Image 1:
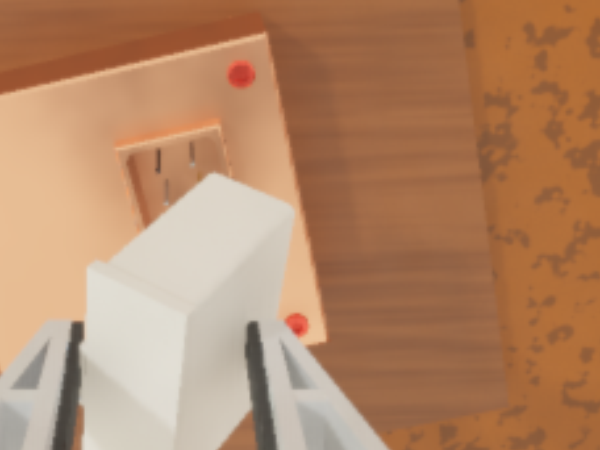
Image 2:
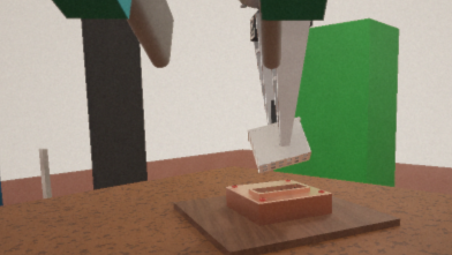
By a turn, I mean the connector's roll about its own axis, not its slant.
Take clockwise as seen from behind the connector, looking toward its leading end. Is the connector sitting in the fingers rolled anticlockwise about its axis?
No
